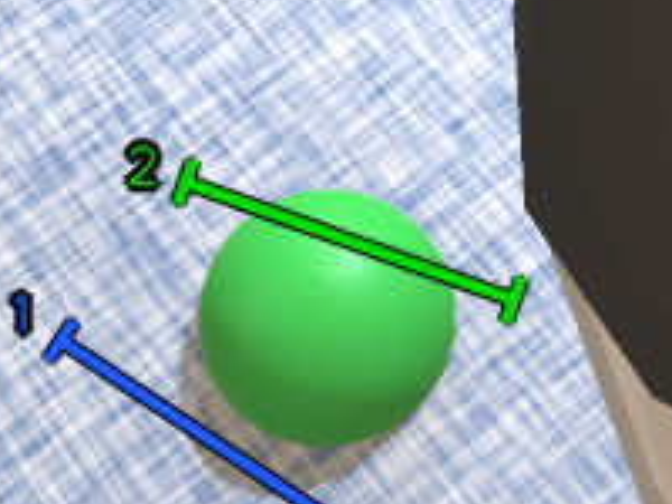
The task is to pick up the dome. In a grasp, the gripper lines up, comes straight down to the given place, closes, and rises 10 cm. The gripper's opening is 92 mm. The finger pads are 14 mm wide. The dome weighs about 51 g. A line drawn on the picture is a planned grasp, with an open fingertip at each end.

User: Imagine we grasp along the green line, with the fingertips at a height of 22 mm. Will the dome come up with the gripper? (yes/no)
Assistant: no
